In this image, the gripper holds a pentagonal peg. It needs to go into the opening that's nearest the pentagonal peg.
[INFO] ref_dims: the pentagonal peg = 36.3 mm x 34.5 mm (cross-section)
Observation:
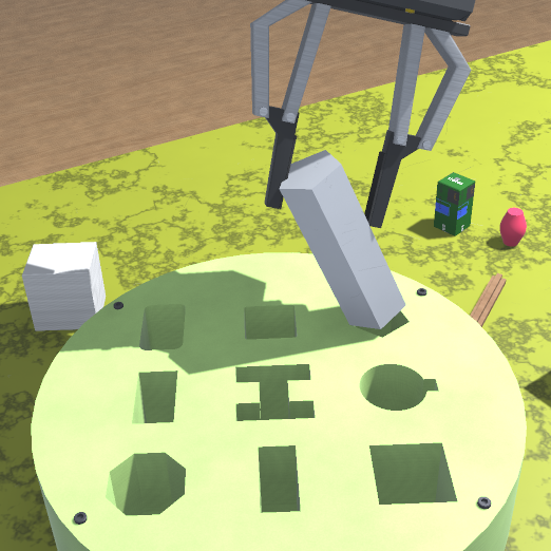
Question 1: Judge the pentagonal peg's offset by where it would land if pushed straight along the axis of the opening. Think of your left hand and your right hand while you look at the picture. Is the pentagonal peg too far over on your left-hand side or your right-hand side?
It's too far over on the left-hand side.

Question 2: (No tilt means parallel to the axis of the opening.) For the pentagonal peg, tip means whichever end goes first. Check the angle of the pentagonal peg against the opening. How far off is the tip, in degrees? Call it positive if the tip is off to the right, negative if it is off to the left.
+22°

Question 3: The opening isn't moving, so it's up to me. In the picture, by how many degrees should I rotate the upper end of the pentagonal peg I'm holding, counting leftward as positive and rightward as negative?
-22°

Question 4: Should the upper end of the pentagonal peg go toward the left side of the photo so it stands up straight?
No

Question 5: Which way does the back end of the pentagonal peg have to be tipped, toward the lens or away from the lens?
Away from the lens

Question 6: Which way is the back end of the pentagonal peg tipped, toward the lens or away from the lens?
Toward the lens

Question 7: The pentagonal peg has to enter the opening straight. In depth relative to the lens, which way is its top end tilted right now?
Toward the lens
